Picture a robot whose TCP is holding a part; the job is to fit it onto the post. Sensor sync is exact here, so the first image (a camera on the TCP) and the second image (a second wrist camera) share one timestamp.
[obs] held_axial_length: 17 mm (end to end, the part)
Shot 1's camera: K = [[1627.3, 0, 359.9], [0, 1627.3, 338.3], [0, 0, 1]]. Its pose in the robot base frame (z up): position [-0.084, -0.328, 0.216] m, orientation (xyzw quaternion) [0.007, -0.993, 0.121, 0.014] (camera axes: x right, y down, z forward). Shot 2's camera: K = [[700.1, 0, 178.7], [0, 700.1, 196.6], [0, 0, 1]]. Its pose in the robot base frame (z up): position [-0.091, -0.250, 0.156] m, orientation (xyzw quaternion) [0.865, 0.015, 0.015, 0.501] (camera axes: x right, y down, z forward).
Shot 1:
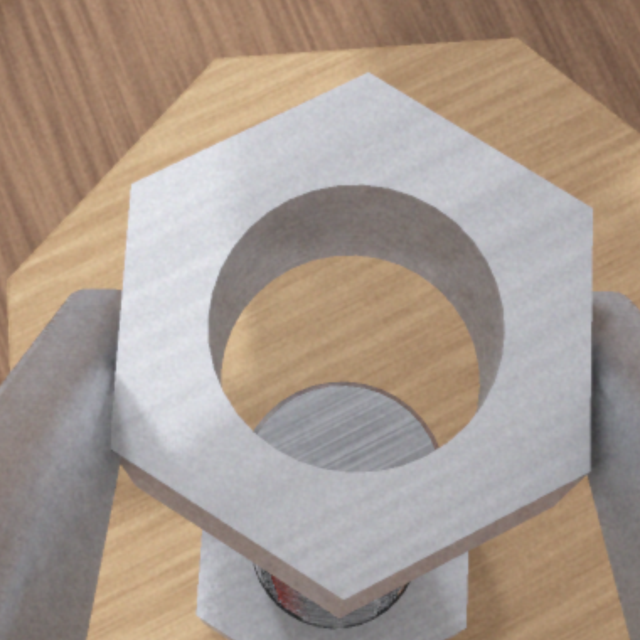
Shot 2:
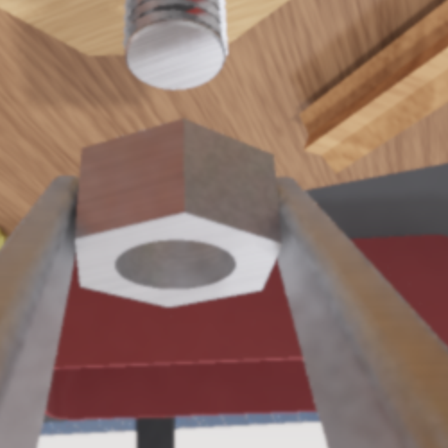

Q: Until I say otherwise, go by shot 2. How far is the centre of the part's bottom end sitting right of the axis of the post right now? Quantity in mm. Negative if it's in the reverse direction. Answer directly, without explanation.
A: -0.3

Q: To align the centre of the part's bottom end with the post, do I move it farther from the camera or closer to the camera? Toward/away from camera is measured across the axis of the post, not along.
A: Closer

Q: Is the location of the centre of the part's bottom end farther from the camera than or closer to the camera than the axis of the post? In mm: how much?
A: Farther, 4.4 mm

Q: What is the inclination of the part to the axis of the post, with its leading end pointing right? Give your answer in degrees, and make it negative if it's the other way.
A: 0
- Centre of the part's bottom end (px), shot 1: (350, 379)
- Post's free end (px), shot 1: (342, 482)
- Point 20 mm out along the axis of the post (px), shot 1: (347, 443)
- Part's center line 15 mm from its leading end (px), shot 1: (355, 332)
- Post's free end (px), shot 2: (175, 59)
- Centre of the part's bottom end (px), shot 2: (174, 178)
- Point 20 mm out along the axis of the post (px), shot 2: (176, 147)
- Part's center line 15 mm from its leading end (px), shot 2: (175, 255)
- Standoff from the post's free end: 23.8 mm
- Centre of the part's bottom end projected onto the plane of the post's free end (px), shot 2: (173, 74)
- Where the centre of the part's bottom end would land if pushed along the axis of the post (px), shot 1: (344, 434)
